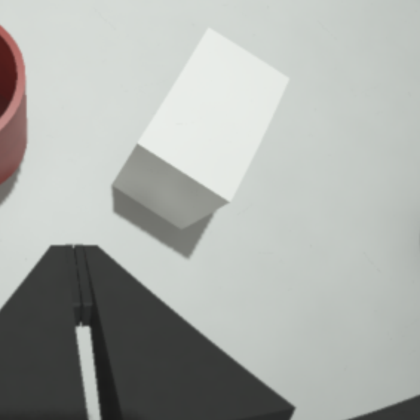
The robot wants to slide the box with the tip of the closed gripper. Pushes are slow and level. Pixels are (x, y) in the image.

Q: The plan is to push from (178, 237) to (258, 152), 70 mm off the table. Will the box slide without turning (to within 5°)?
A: No
